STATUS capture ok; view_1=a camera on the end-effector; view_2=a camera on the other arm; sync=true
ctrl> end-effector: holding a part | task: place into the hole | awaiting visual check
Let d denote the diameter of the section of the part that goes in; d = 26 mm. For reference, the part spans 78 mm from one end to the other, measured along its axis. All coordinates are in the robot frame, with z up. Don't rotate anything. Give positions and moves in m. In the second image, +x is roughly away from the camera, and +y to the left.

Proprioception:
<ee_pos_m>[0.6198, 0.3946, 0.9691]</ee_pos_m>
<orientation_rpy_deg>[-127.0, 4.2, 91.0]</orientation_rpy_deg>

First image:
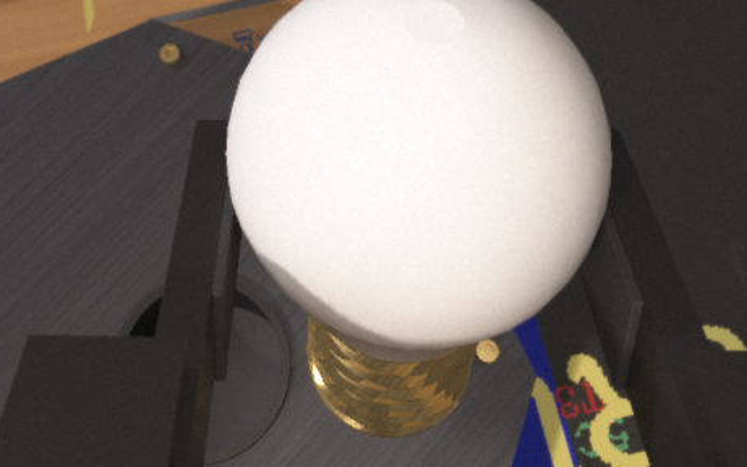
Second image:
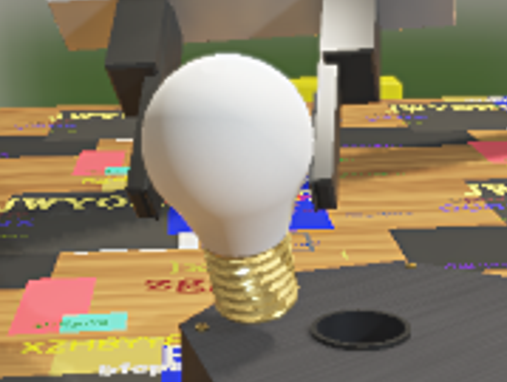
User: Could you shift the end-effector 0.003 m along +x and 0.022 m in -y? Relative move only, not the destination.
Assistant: [0.0030, -0.0220, 0.0000]

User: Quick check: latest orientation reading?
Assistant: [-127.0, 4.2, 91.0]
